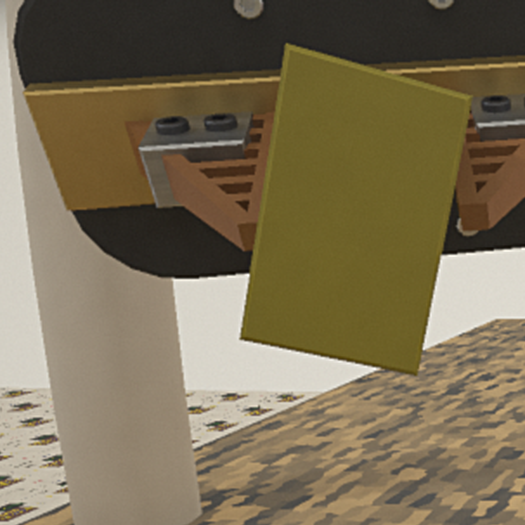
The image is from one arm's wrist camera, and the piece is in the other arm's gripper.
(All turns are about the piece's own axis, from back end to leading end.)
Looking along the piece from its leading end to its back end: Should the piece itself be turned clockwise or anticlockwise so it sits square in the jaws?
Anticlockwise
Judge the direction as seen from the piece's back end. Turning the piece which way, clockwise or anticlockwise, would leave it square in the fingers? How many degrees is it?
19 deg clockwise
